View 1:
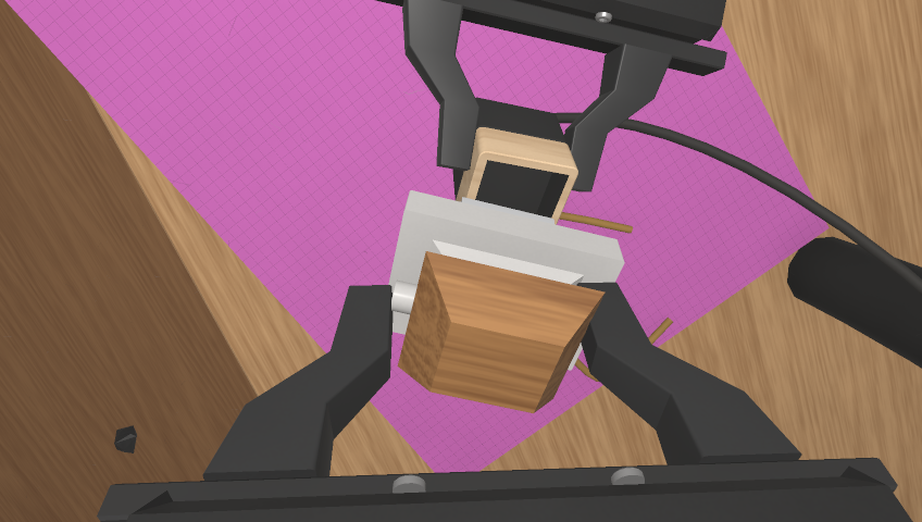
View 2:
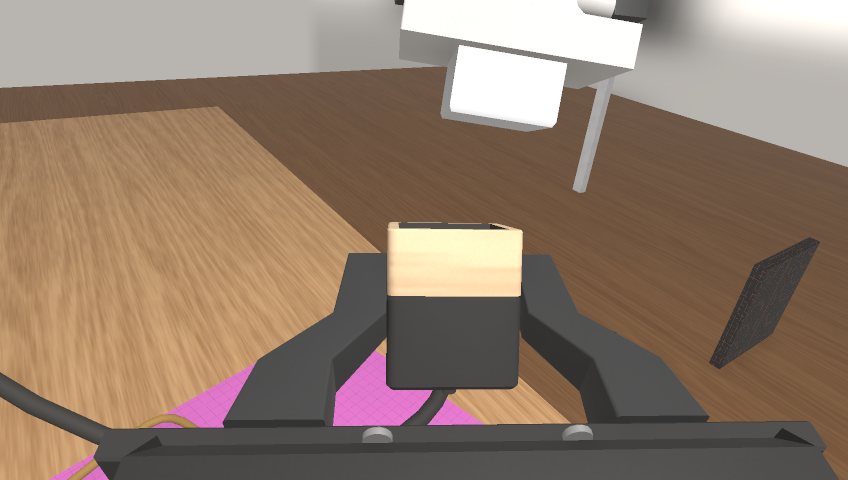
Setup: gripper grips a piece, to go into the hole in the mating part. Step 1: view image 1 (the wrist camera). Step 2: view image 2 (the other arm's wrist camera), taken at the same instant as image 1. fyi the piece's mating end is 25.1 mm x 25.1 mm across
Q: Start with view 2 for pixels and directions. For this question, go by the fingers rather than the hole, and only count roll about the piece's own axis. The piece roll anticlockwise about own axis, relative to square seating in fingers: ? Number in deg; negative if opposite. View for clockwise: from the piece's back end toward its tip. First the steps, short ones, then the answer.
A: Across its tip, its midline runs from (446, 115) to (538, 129)
Square in the fingers, that would run from (448, 114) to (534, 130)
So it's rolled about 12° clockwise
So: -12

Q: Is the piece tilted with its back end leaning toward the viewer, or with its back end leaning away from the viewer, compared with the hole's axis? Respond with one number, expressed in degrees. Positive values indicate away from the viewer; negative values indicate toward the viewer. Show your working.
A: Tip at (492, 122)
20 mm back along its center line: (506, 41)
If it were straight, that would be at (494, 41)
The difference has a component of 1.4 px toward the viewer
At about 1.2 px/mm, that's 1.4 / 1.2 = 1.2 mm
Its back end leans asin(1.2 / 20) = 3° that way, so its tip points away from the viewer
So: -3

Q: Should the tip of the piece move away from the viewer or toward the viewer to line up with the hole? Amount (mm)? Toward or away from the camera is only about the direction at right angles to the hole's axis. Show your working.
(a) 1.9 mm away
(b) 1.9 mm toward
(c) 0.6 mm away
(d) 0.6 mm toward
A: View 2: tip at (492, 122), hole at (449, 225)
View 1: tip at (495, 244), hole at (516, 202)
Let g be the gap along the axis, d the offset away from view 2's camera, and s the offset to the right in view 2
s ≈ 10.5 mm
In view 2 it looks 26.4 mm out along the axis: 1.0 g + 0.06 d = 26.4
In view 1 it looks 9.9 mm out along the axis: 0.58 g + 0.66 d - 0.48 s = 9.9
Solving: g = 26.4 mm, d = -0.6 mm
So: c

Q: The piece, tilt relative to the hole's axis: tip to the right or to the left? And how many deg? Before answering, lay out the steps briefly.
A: Tip at (492, 122)
20 mm back along its center line: (506, 41)
If it were straight, that would be at (494, 41)
The difference has a component of 11.4 px to the right
At about 4.05 px/mm, that's 11.4 / 4.05 = 2.8 mm
Its back end leans asin(2.8 / 20) = 8° that way, so its tip points to the left
So: 8° left

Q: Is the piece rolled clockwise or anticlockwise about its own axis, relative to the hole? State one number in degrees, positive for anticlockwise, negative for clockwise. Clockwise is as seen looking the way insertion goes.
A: 0
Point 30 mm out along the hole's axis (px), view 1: (529, 263)
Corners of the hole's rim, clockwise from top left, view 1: (487, 159), (569, 175), (542, 240), (466, 228)
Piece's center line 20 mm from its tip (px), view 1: (495, 287)
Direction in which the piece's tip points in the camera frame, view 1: [0.05, -0.56, 0.83]
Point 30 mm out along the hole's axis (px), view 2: (451, 108)
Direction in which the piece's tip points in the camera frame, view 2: [-0.15, 0.98, 0.15]
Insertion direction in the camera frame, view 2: [-0.02, 1.00, 0.08]
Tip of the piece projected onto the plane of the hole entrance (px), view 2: (489, 226)
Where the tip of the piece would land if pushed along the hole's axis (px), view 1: (487, 191)

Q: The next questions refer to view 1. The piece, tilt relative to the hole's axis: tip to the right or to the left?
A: Right
